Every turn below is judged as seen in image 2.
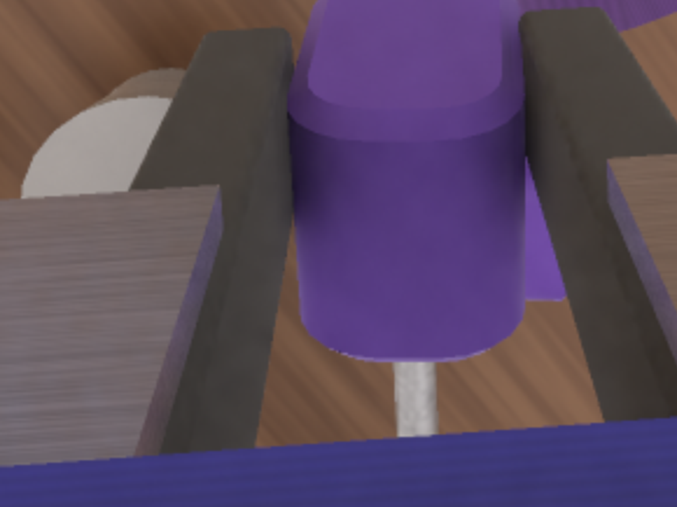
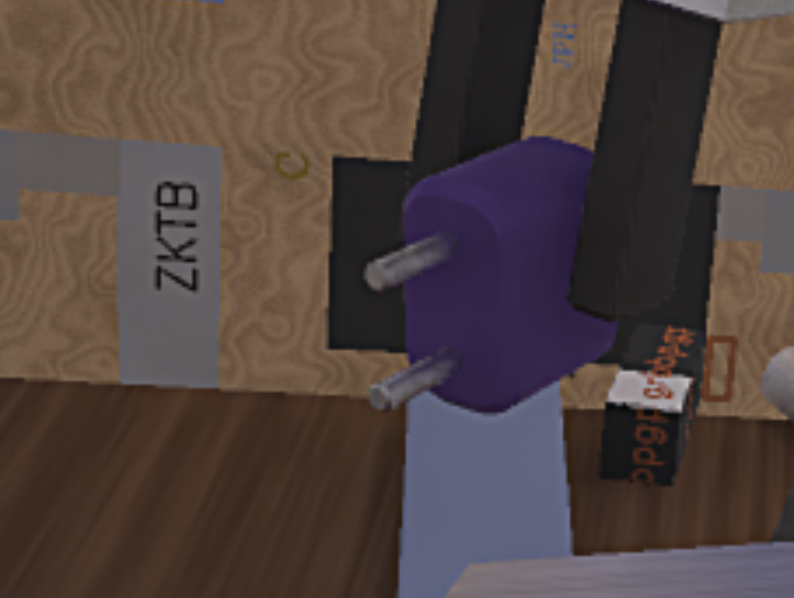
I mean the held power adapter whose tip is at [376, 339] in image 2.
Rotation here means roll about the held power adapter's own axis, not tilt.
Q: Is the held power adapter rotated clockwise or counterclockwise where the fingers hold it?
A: Counterclockwise
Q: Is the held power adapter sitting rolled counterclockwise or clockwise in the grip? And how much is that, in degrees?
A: Counterclockwise, 5°
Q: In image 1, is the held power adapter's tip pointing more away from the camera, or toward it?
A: Away
